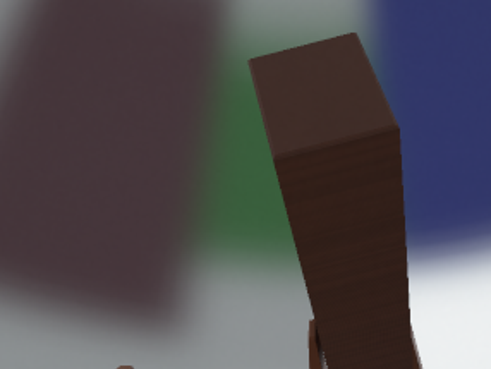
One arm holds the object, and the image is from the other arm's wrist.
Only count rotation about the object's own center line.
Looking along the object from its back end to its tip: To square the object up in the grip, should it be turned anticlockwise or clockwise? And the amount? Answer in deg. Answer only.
anticlockwise, 12°
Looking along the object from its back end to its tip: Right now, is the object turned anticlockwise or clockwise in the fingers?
clockwise
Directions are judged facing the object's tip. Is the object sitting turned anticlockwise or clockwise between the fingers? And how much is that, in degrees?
anticlockwise, 12°
